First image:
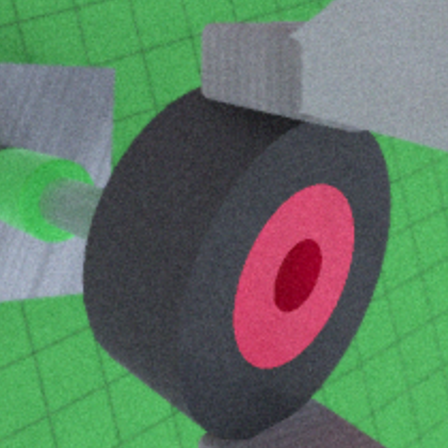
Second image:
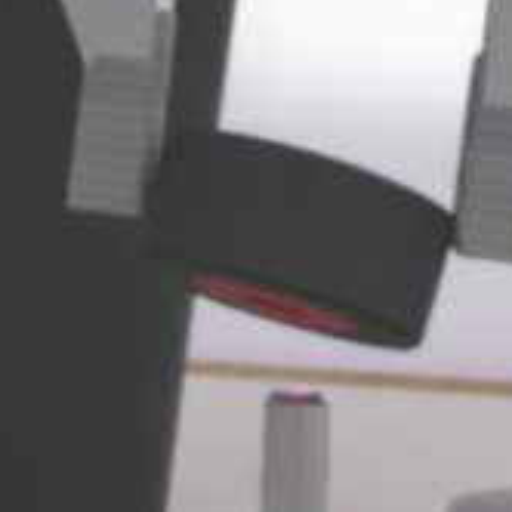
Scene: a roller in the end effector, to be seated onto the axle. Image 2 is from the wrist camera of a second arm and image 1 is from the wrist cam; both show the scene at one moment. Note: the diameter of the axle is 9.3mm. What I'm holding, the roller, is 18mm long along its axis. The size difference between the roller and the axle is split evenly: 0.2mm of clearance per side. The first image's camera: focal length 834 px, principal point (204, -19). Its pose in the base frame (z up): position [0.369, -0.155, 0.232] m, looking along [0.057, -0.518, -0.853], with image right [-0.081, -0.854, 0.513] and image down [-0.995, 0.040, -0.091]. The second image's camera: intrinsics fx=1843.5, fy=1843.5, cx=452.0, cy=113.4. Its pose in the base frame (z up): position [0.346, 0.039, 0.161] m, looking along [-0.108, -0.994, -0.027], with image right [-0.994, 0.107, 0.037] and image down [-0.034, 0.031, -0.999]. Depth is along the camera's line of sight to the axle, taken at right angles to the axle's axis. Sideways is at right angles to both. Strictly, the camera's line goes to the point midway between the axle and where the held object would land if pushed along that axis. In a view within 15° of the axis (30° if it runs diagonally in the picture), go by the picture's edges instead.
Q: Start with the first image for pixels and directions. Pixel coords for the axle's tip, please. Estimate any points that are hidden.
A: (157, 236)
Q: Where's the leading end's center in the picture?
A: (198, 222)
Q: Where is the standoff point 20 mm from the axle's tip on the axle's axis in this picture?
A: (228, 262)
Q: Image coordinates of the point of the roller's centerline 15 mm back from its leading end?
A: (280, 265)
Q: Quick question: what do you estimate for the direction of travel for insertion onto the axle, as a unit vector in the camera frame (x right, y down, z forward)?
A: [-0.51, 0.09, 0.85]
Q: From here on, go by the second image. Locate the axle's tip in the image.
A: (298, 388)
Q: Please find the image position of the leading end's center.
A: (273, 305)
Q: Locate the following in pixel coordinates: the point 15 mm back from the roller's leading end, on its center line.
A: (306, 202)
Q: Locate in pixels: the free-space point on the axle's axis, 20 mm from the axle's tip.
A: (303, 242)
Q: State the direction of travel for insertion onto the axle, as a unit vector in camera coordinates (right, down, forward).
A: [-0.04, 1.00, 0.03]
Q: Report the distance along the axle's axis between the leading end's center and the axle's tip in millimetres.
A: 11.1 mm
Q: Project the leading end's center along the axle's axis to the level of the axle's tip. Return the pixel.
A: (271, 386)
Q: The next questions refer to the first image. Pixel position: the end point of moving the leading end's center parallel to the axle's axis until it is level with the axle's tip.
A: (162, 210)
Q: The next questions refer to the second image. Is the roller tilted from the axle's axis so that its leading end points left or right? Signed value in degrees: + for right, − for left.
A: -15
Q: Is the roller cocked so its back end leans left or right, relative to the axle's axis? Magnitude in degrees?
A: Right, 15 degrees
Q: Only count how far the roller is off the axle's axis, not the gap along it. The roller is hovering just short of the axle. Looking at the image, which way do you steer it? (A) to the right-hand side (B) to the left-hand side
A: A
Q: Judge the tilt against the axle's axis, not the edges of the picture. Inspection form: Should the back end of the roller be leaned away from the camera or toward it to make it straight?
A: The back end should be leaned 15° toward the camera.
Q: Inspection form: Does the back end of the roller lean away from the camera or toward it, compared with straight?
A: The back end leans 15° away from the camera.
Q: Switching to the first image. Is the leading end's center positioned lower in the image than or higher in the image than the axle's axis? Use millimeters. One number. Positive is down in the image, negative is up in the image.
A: -3.8
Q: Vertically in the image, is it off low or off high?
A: High
